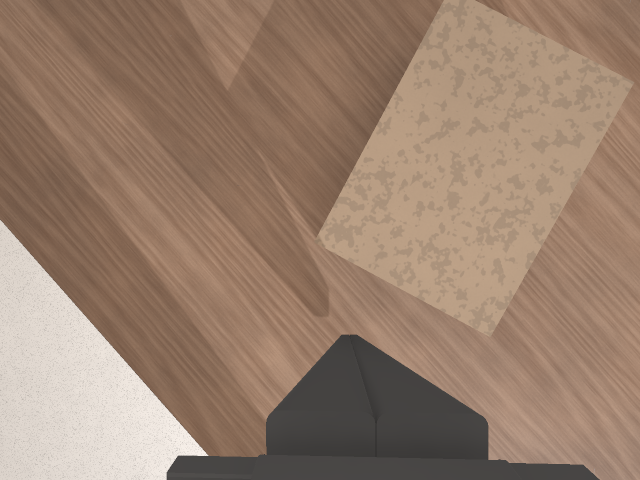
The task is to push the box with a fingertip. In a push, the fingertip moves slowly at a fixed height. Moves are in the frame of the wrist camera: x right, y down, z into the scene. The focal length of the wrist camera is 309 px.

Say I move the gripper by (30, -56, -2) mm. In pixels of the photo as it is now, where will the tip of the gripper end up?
(406, 244)

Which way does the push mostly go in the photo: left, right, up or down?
up

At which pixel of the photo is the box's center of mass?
(451, 173)

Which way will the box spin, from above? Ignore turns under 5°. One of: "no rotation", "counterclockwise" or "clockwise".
no rotation

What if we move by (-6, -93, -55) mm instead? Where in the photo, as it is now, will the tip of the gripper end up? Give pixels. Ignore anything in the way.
(347, 142)

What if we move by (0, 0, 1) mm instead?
(349, 347)

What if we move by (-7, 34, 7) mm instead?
(335, 404)

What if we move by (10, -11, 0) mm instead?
(368, 327)

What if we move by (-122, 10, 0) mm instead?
(121, 367)
